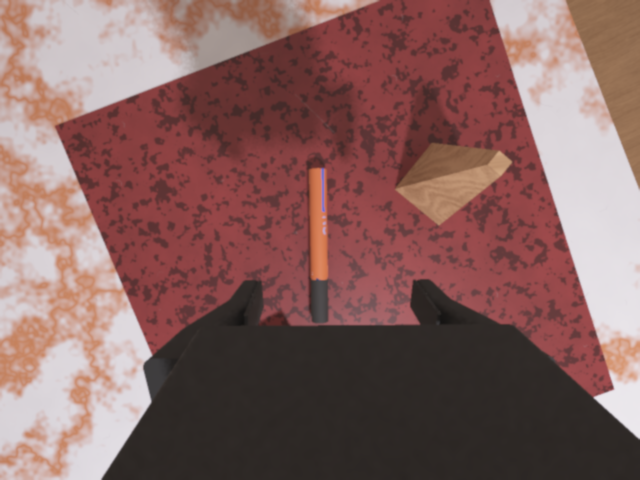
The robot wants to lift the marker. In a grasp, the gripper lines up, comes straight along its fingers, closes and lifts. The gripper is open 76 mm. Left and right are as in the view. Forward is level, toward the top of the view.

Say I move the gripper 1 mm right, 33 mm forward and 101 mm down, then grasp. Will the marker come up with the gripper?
No.

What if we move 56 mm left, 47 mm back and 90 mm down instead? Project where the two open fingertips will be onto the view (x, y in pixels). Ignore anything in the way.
(217, 322) and (308, 321)

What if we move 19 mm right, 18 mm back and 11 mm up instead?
(297, 335) and (456, 334)
